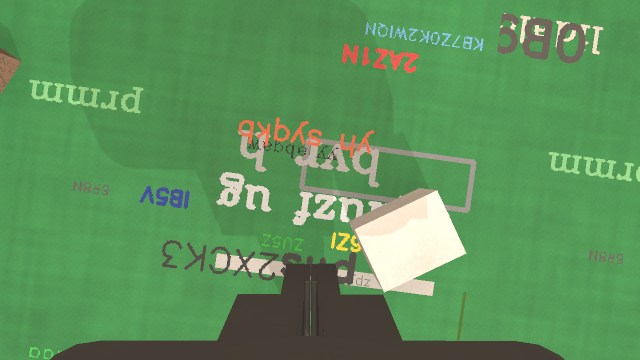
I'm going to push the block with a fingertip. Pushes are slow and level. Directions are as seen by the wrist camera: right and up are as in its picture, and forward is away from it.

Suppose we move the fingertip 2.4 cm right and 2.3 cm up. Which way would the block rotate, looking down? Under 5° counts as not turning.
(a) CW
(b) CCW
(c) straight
a

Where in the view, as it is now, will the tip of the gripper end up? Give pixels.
(383, 227)

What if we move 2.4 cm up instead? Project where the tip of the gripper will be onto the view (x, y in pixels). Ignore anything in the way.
(310, 222)
